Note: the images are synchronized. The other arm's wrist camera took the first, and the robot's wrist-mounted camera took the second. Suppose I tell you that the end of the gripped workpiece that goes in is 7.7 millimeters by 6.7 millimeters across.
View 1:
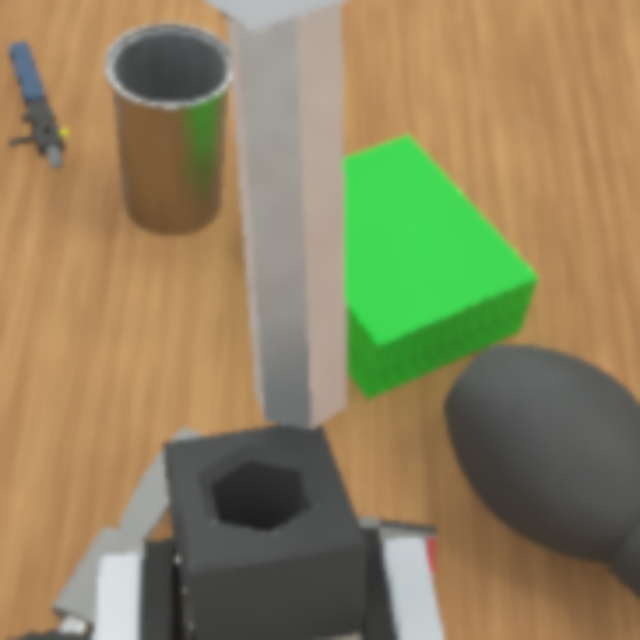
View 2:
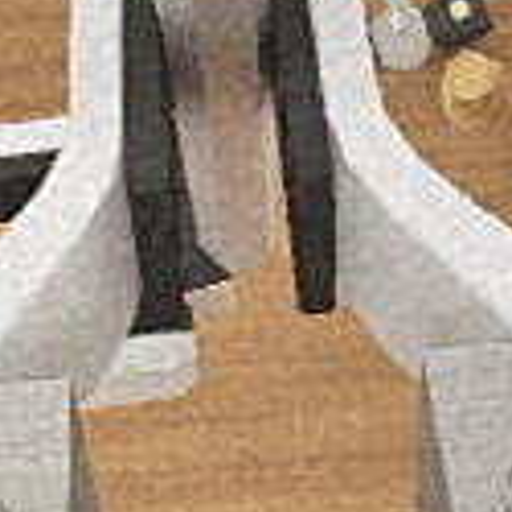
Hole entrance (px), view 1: [259, 487]
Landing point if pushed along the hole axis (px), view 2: [239, 234]
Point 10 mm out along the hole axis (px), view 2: [129, 175]
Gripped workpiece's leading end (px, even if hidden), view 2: [239, 233]
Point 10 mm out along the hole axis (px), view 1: [254, 383]
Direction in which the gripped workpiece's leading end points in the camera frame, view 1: [0.05, 0.78, 0.63]
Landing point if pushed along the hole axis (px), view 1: [300, 405]
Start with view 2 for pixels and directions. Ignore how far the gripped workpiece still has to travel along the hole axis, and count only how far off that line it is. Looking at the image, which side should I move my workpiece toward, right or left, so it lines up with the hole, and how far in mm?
Left, 9 mm
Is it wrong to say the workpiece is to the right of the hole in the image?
No
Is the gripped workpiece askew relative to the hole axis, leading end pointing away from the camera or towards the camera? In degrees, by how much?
1° towards
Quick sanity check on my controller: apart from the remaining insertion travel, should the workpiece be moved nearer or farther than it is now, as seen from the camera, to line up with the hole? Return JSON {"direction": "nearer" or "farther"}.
{"direction": "farther"}
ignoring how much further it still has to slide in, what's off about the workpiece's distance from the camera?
it's too close
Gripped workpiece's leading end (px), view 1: [300, 403]
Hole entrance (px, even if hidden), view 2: [138, 207]
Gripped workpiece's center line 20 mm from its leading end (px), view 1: [291, 186]
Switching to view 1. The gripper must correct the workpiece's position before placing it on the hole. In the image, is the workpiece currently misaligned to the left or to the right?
To the right
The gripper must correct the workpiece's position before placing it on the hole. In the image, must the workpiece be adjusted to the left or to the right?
To the left
